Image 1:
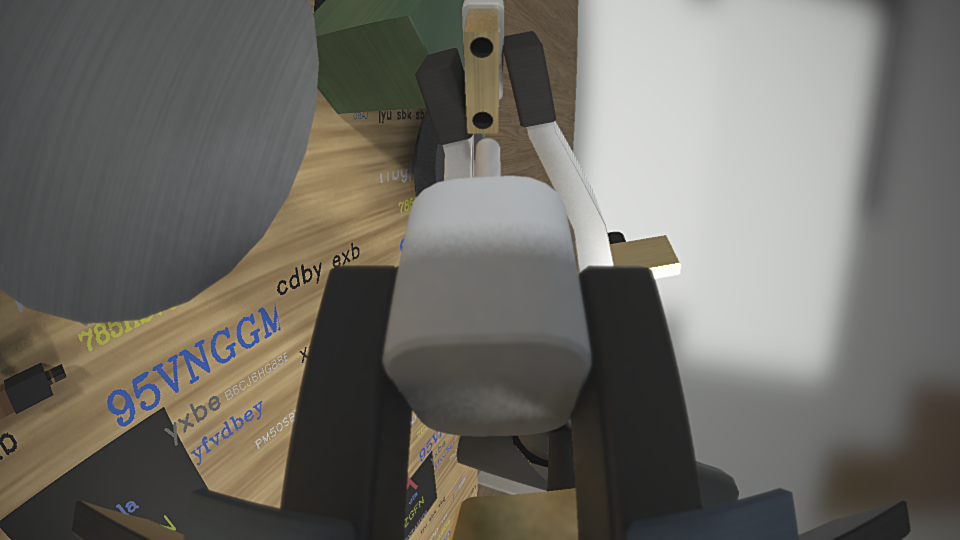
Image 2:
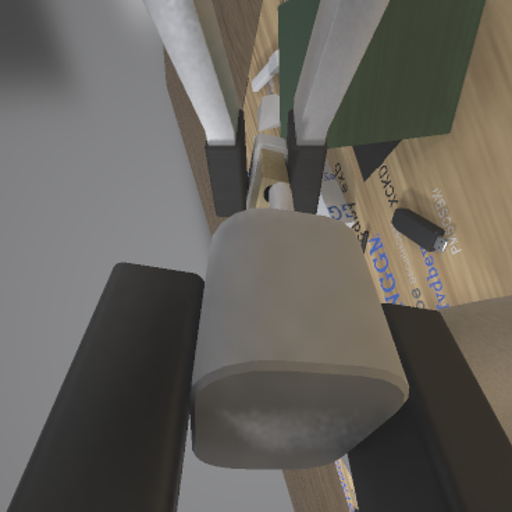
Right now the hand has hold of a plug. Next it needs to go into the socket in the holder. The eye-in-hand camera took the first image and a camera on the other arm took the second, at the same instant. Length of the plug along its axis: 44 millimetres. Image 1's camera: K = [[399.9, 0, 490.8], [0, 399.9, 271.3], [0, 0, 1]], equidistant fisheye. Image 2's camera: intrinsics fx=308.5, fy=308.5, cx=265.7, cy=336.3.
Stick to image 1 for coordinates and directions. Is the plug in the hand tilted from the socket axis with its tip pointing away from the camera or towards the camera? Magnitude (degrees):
Away, 2°

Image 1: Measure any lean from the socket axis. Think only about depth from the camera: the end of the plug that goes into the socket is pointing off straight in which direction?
Away from the camera

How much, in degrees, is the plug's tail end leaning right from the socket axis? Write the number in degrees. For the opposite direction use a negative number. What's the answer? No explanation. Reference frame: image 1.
0

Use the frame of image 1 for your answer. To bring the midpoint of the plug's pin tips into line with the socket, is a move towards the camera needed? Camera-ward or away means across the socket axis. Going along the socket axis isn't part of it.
Yes

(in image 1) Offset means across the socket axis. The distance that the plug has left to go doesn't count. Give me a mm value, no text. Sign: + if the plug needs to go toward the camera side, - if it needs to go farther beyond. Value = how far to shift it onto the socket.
11.2

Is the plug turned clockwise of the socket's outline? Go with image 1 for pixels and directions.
No.

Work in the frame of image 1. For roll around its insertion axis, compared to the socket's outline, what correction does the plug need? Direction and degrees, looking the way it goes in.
Clockwise 4°

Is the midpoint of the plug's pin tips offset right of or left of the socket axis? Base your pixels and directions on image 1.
Right

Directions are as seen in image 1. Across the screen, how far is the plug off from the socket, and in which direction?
2.2 mm to the right

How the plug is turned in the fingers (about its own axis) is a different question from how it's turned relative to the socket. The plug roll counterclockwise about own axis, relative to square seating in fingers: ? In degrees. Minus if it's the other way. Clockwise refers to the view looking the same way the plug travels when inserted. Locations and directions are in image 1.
+4
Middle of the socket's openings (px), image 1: (482, 85)
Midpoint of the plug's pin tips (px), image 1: (491, 186)
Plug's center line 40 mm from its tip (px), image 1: (491, 373)
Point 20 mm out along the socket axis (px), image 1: (480, 132)
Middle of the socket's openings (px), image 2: (264, 225)
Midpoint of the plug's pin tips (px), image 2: (271, 234)
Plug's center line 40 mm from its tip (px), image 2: (281, 405)
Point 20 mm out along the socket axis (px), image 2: (267, 269)
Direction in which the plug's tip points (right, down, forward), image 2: [-0.03, -0.80, 0.60]
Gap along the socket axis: 22.6 mm
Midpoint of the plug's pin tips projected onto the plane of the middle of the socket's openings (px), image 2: (267, 186)
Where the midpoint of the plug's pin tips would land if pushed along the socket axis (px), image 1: (491, 126)

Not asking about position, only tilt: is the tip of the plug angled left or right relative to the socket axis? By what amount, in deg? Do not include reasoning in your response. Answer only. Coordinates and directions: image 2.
Right, 1°

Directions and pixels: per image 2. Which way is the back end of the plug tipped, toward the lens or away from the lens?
Away from the lens

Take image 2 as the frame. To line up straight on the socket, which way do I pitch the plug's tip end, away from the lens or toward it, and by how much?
Away from the lens, 2°
